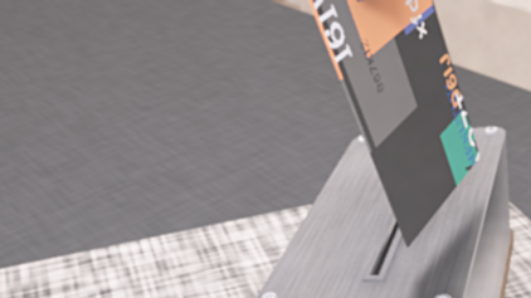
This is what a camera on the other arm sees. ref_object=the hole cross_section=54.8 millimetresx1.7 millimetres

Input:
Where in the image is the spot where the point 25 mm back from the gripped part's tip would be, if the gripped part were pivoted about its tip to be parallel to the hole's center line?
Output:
[437, 124]
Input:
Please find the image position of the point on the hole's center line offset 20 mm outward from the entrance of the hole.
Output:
[385, 170]
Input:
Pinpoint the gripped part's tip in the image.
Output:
[446, 199]
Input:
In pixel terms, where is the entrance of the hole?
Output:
[395, 226]
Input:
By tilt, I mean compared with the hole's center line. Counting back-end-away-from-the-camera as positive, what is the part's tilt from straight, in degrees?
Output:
4 degrees
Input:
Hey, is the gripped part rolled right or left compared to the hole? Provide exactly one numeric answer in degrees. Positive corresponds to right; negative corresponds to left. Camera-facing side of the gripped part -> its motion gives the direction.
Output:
-16
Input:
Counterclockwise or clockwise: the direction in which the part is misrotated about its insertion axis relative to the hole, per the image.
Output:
clockwise
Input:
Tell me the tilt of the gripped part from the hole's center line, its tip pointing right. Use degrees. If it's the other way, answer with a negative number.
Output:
+11
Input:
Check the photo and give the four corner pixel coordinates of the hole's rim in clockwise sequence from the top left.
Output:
[409, 186], [414, 186], [377, 272], [372, 272]
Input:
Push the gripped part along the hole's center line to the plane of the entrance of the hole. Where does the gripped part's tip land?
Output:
[448, 217]
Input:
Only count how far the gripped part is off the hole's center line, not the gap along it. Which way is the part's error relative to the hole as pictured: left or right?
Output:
Right
